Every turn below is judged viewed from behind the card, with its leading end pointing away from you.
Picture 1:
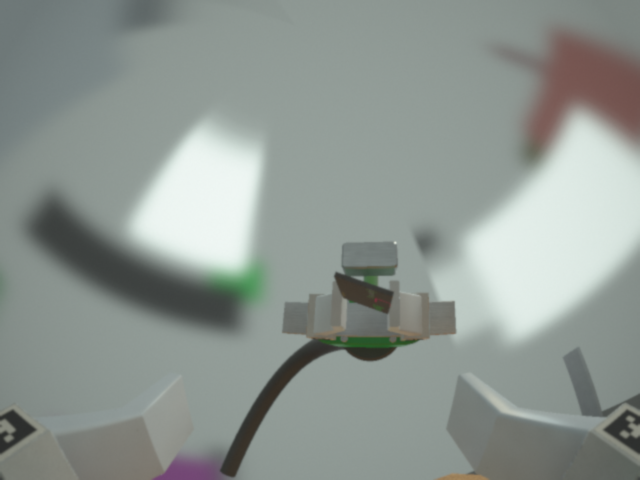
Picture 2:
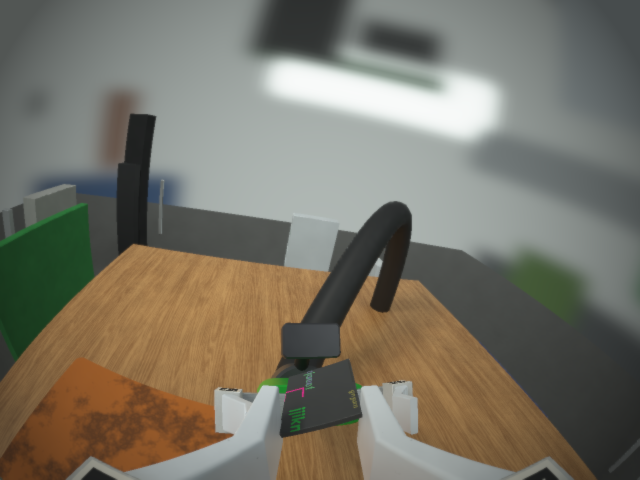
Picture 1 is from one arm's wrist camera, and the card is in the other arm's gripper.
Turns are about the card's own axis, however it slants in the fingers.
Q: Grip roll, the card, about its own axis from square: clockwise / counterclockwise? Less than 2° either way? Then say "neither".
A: counterclockwise
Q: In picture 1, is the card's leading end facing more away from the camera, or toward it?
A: toward
